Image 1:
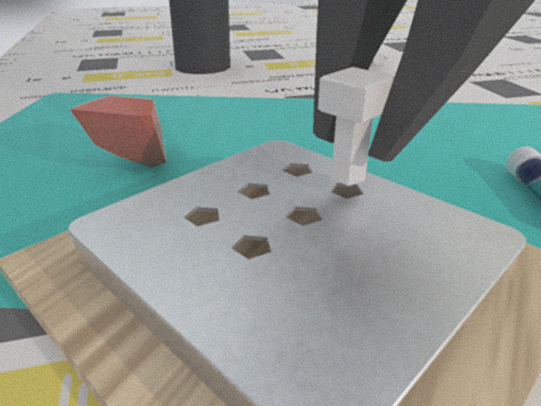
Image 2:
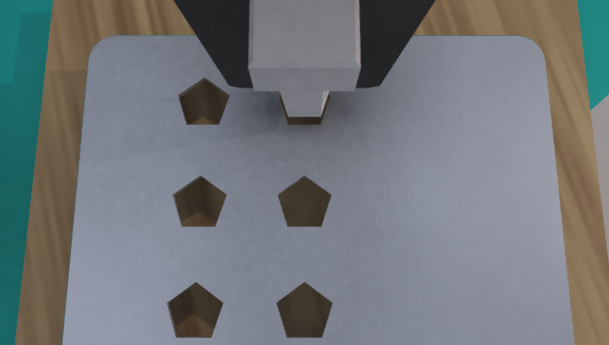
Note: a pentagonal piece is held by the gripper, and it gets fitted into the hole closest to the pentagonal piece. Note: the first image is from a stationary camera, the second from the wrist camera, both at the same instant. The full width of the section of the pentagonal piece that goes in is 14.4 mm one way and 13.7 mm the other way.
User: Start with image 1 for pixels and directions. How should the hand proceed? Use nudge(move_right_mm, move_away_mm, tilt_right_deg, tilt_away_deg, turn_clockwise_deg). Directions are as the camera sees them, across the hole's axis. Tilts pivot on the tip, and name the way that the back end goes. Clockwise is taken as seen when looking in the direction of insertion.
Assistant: nudge(0.1, 0.2, 0, 0, 0)
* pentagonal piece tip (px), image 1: (347, 178)
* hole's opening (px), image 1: (346, 190)
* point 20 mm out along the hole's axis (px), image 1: (351, 149)
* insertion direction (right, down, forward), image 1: [0.00, 0.85, 0.52]
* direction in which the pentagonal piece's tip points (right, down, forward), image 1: [0.00, 0.85, 0.52]
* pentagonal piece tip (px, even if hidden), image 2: (304, 96)
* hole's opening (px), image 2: (304, 103)
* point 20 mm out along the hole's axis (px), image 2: (304, 76)
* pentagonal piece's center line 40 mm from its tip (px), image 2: (304, 26)
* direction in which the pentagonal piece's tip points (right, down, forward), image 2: [0.00, 0.20, 0.98]
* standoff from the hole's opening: 6.1 mm
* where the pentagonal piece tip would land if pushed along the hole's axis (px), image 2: (304, 103)
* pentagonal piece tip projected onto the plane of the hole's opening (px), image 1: (346, 190)
